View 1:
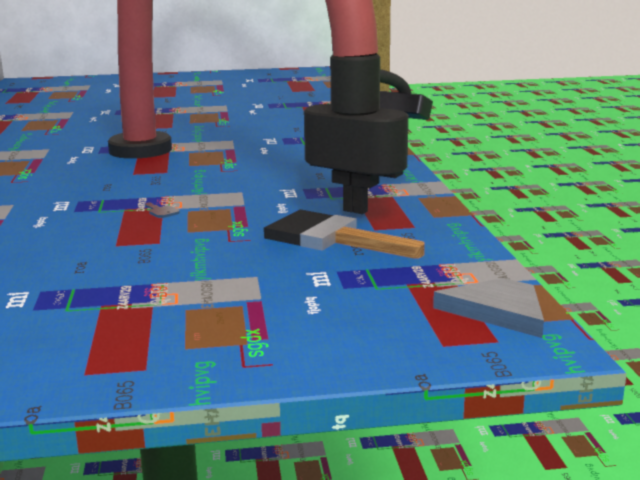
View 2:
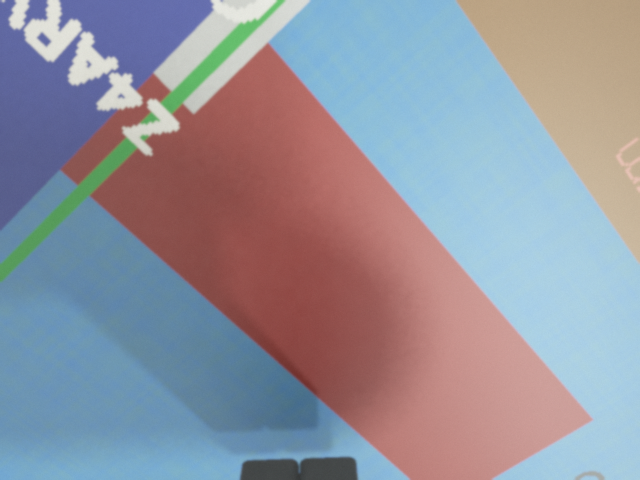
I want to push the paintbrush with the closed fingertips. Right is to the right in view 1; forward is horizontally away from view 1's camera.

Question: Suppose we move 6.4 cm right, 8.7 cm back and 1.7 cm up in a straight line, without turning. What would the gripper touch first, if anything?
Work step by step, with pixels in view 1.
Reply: Path of the gripper's tip: [355, 211] to [423, 221]
Height above the table: 0.9 cm to 2.6 cm
Nothing is in the way.
Answer: Nothing
